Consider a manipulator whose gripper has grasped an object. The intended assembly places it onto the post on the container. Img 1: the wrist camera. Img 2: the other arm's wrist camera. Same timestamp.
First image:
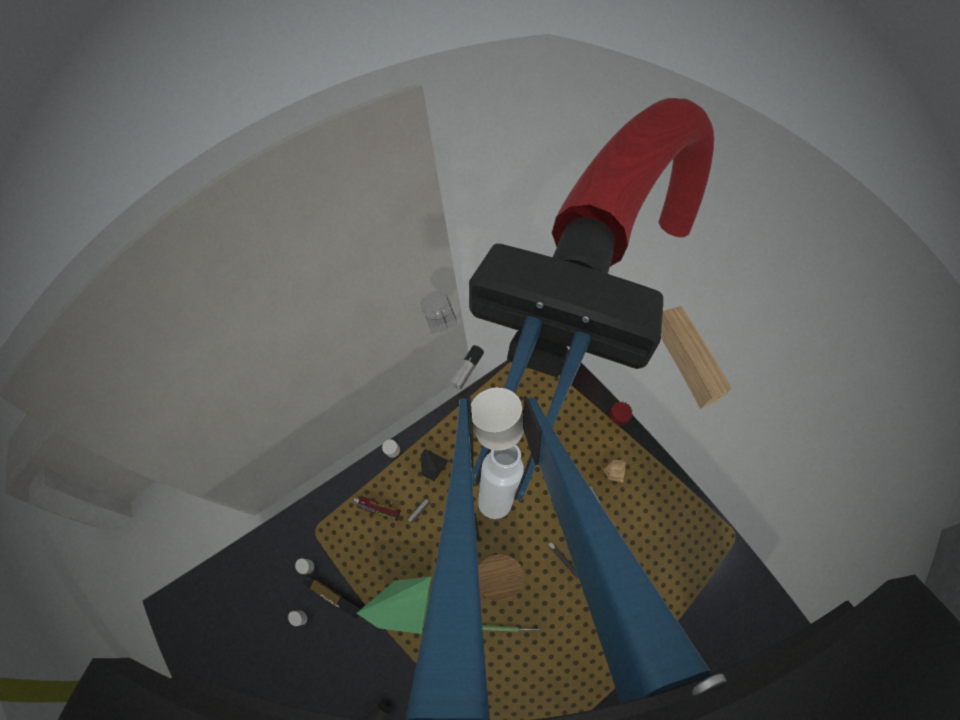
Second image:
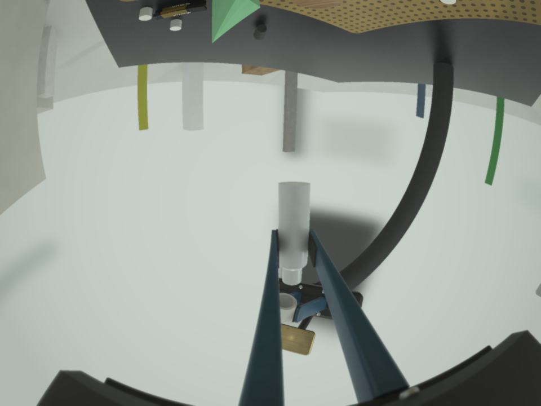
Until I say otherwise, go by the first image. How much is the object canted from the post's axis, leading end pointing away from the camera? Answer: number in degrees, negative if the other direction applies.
3
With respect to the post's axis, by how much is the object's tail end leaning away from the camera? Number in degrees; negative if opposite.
-3
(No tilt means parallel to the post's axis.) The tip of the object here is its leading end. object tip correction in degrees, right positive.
-10
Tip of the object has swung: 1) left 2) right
2
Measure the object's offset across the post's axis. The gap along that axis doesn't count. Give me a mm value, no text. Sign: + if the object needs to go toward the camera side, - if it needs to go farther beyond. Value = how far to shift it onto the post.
0.9
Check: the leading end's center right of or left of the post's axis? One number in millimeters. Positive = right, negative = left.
-4.9
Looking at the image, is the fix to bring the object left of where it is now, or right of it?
The fix is to bring it right.
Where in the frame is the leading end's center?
(499, 429)
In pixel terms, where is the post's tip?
(505, 453)
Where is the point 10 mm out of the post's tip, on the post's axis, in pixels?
(507, 444)
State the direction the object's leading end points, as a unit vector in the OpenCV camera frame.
[0.14, 0.64, 0.76]
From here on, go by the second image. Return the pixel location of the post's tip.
(291, 280)
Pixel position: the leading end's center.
(284, 300)
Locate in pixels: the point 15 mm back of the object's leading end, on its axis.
(281, 313)
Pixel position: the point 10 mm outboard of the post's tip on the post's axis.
(291, 290)
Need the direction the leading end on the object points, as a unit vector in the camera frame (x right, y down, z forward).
[0.15, -0.95, -0.28]
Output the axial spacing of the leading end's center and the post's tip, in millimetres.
20.9 mm
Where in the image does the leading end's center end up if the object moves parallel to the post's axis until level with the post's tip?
(285, 280)
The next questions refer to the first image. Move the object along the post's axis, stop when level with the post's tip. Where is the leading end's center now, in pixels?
(496, 450)
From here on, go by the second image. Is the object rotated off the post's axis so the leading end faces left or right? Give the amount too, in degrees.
right, 10°
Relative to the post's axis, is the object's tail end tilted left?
yes
